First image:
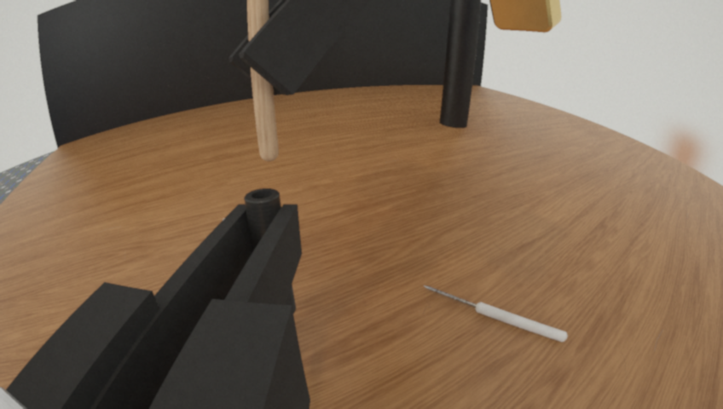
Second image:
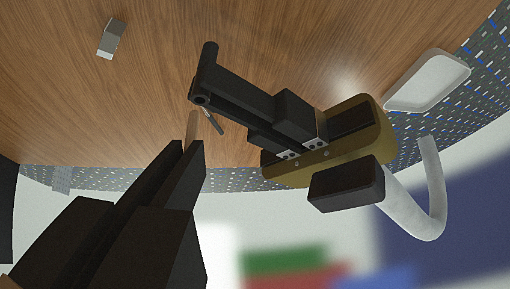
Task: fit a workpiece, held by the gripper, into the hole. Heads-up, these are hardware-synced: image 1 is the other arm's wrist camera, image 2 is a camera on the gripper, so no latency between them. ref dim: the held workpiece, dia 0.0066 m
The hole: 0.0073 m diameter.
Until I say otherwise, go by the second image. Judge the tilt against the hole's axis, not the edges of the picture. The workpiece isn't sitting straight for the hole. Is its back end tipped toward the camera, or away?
Away
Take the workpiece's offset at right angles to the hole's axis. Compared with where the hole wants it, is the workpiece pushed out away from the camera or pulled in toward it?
Pulled in
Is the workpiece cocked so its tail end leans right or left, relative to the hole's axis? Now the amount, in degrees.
Right, 1°
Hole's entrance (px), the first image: (261, 194)
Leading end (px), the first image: (270, 160)
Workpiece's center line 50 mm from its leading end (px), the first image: (258, 10)
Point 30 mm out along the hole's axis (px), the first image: (252, 106)
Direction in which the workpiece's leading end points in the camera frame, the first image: [0.02, 0.90, 0.44]
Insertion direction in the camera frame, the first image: [0.00, 0.91, 0.41]
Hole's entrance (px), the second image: (199, 100)
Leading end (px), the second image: (195, 110)
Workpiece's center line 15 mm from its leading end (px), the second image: (191, 133)
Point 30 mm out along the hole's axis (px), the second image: (192, 143)
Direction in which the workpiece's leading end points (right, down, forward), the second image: [0.00, -0.92, 0.39]
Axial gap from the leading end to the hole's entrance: 11.0 mm
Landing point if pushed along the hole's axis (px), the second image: (197, 95)
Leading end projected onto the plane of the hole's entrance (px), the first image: (273, 191)
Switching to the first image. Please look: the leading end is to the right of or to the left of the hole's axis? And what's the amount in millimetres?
Right, 4.3 mm
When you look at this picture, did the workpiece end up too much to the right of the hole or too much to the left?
right
